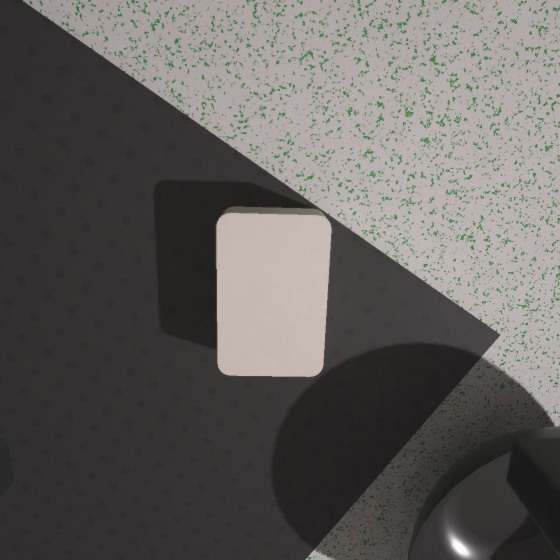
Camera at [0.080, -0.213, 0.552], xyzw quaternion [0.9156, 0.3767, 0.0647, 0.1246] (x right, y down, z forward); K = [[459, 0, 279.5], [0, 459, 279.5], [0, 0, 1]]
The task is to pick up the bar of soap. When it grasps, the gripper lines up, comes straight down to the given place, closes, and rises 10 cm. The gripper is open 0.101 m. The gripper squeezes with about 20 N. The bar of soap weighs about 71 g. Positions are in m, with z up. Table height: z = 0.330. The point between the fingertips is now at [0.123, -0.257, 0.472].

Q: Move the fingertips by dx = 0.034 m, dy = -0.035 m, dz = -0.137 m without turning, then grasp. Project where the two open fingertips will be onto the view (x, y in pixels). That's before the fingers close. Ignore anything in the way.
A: [169, 367] and [363, 368]

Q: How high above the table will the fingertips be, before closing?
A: 0.005 m

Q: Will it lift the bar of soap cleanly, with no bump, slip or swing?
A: No
